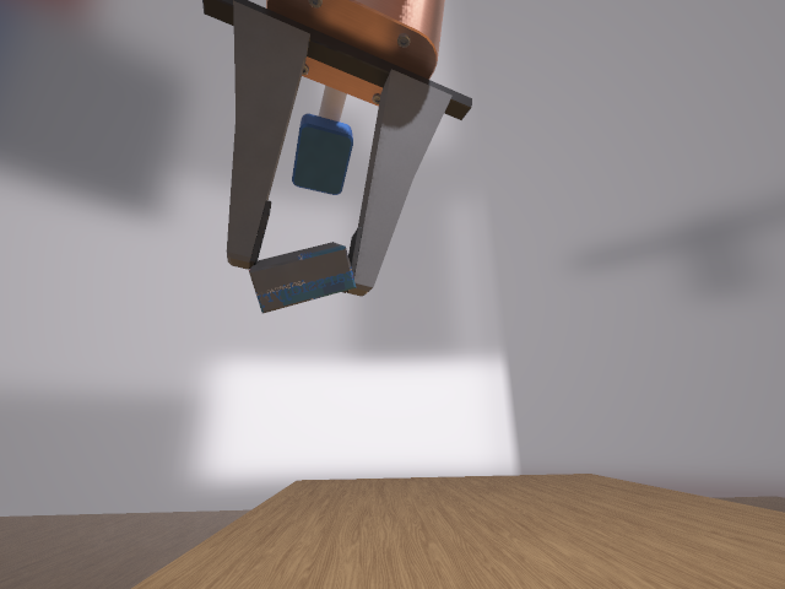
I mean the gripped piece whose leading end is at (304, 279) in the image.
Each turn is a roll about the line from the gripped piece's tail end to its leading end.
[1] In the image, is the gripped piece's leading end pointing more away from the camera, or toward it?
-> Toward
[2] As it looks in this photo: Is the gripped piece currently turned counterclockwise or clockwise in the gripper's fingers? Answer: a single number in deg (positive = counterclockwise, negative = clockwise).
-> 29
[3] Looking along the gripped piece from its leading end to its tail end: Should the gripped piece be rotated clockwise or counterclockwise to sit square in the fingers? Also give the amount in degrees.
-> 29° clockwise
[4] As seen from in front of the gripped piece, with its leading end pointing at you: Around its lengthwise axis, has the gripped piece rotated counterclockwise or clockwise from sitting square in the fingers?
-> Counterclockwise
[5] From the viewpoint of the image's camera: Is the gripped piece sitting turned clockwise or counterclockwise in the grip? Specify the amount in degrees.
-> 29° counterclockwise
